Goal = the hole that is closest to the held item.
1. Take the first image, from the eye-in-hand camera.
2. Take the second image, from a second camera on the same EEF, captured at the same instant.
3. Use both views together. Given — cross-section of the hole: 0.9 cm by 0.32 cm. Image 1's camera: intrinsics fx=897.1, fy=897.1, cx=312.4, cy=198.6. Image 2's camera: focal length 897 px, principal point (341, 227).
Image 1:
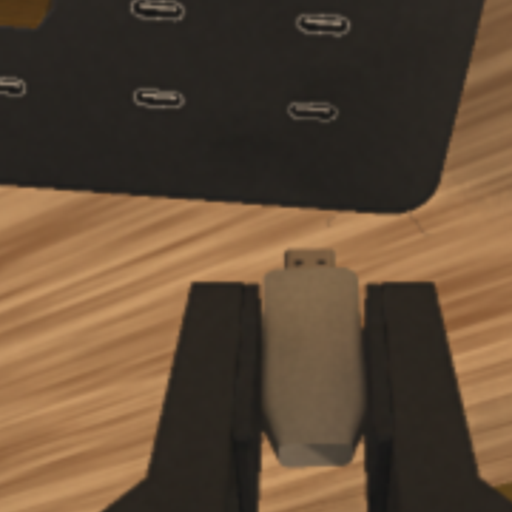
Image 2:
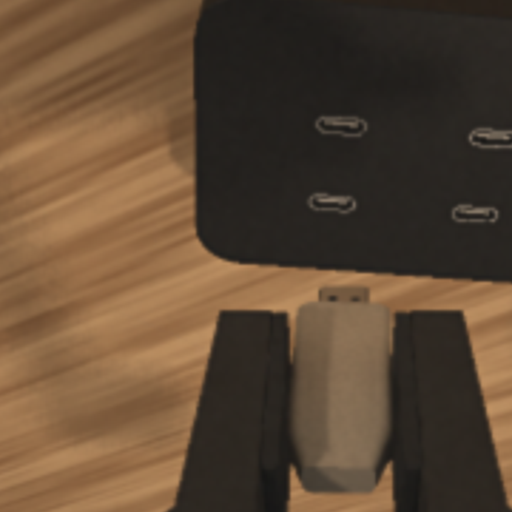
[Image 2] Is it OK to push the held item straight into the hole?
Not yet. Tilt the held item's tail end 2° away from the viewer, pivoting on its tip. Turn it 6° clockwise, as seen from its tail end. Shift the held item 0.5 mm to the left and 2.7 mm toward the viewer. Then guide it straight in.
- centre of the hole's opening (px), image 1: (312, 111)
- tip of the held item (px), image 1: (309, 252)
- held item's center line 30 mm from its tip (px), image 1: (314, 411)
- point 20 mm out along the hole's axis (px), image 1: (312, 173)
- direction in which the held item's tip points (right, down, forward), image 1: [-0.02, -0.68, 0.74]
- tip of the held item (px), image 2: (344, 290)
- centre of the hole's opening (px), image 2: (341, 125)
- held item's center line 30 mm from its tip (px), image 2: (339, 438)
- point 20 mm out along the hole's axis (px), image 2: (341, 187)
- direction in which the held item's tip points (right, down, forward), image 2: [0.02, -0.62, 0.79]
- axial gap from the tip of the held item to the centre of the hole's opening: 43.7 mm
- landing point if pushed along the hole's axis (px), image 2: (344, 137)
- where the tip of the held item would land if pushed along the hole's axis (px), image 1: (310, 100)
